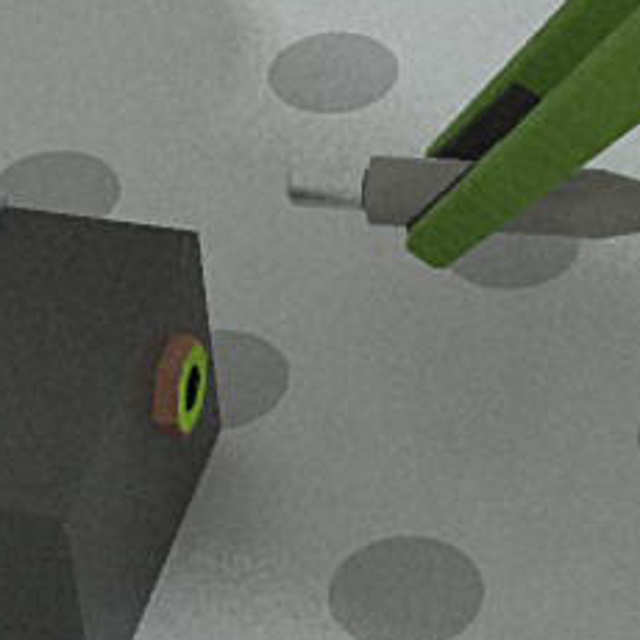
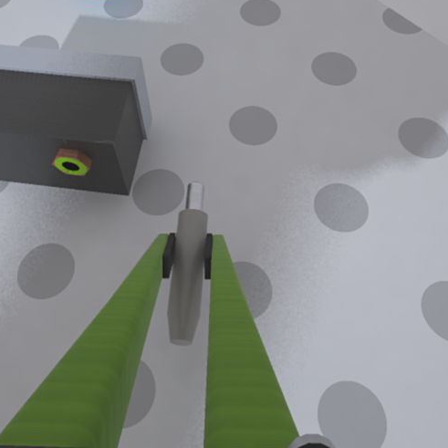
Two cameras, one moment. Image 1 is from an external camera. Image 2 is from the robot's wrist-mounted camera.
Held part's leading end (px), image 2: [196, 184]

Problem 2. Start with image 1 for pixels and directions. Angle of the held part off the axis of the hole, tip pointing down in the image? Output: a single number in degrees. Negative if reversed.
4

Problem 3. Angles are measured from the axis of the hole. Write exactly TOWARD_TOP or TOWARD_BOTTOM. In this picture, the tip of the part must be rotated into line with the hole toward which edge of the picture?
TOWARD_TOP
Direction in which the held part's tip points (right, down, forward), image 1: [-0.97, -0.05, 0.22]
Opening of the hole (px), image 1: [191, 387]
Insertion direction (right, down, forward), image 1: [-0.96, -0.11, 0.26]
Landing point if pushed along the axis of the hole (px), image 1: [287, 184]
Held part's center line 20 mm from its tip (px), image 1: [440, 194]

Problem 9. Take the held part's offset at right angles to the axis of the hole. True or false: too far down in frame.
False

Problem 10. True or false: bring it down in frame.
True
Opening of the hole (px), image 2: [70, 166]
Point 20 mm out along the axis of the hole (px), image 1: [350, 411]
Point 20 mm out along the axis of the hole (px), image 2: [51, 222]
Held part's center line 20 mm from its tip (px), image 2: [190, 243]
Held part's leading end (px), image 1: [289, 184]

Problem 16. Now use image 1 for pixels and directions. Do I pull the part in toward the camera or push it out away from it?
Pull it in toward the camera, 31.3 mm.

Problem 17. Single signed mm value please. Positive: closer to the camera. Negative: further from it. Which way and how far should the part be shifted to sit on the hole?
31.3

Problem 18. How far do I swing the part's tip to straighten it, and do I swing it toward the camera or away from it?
2°, away from the camera
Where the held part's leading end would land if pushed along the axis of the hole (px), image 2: [196, 183]
